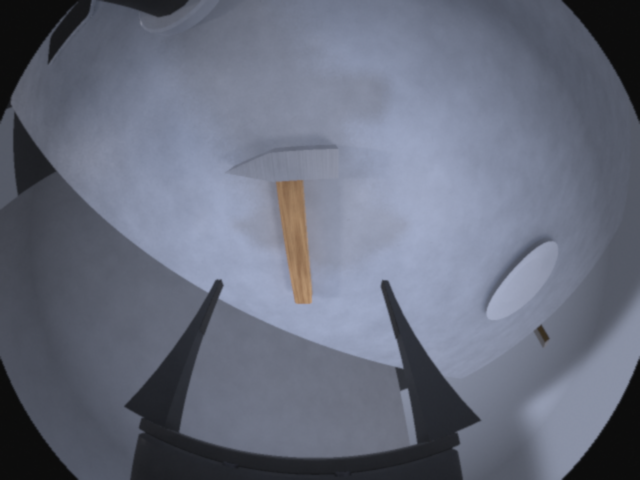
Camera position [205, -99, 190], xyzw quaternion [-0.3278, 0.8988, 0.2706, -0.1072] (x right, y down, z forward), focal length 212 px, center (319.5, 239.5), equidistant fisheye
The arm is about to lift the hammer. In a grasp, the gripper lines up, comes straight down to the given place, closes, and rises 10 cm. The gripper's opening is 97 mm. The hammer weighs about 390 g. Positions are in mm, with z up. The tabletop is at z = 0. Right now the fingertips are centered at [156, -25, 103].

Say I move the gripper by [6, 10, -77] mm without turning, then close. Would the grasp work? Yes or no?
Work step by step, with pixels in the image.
Open fingertips: [241, 225] and [347, 224]
Their height above the table: 26 mm
Way in: clear.
Between the pads: nothing. They close 8 mm short of it.
Answer: No
